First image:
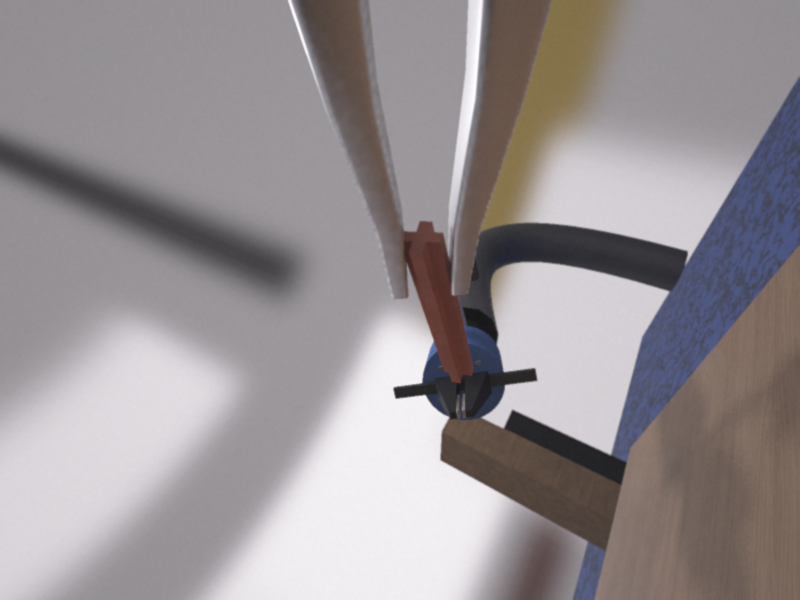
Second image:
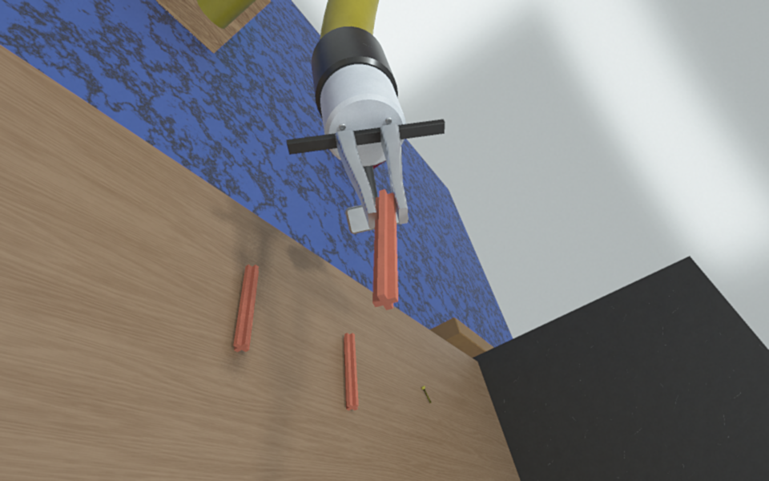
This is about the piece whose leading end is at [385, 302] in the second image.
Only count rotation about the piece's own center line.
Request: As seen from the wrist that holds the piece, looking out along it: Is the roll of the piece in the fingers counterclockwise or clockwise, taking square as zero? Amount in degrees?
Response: clockwise, 18 degrees
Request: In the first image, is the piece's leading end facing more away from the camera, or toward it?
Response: away
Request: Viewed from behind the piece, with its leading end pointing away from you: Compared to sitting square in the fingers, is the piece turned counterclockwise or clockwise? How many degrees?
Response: clockwise, 18 degrees
